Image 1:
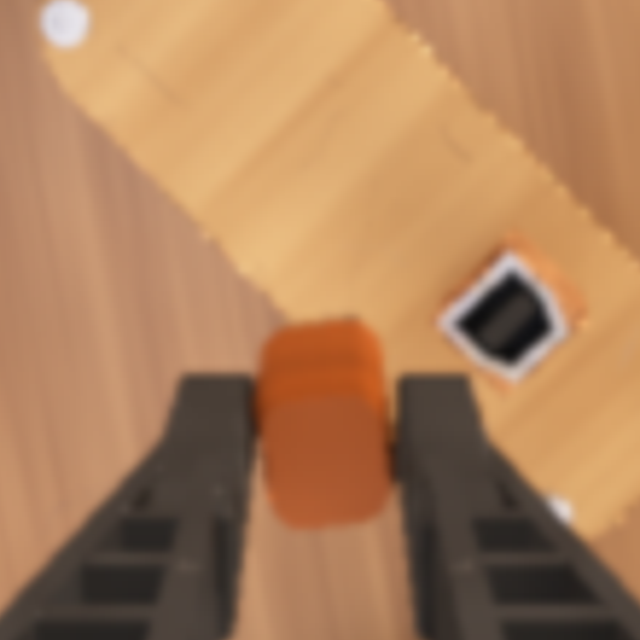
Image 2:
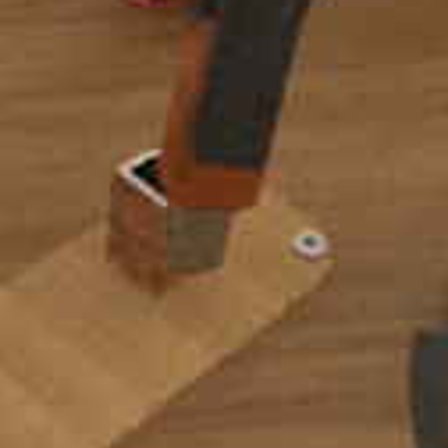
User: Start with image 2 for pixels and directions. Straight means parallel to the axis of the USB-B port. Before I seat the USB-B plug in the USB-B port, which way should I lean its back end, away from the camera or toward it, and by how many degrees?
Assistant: Toward the camera, by 8 degrees.
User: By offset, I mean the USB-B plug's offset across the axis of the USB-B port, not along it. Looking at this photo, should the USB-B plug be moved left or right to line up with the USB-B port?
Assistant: It should be moved left.
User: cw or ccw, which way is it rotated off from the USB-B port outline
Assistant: cw
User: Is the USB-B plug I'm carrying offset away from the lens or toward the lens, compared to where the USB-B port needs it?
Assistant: It's offset toward the lens.
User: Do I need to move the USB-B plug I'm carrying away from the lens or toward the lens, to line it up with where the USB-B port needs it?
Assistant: I need to move it away from the lens.
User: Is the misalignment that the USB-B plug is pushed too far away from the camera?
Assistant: No
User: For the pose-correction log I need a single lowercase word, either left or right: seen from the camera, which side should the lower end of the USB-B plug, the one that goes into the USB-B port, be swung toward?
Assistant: right
